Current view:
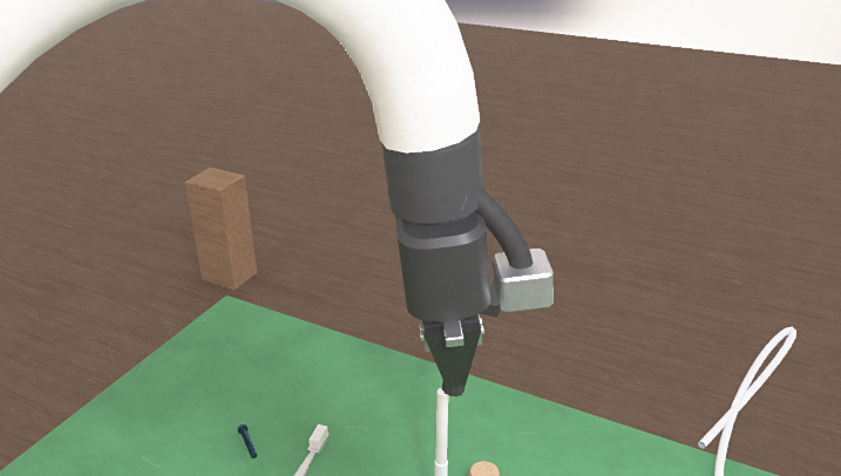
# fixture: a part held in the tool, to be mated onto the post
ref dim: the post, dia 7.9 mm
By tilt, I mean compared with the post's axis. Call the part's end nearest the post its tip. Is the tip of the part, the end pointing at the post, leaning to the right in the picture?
No
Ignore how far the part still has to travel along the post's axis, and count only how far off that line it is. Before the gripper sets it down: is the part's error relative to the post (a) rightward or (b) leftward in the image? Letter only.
a
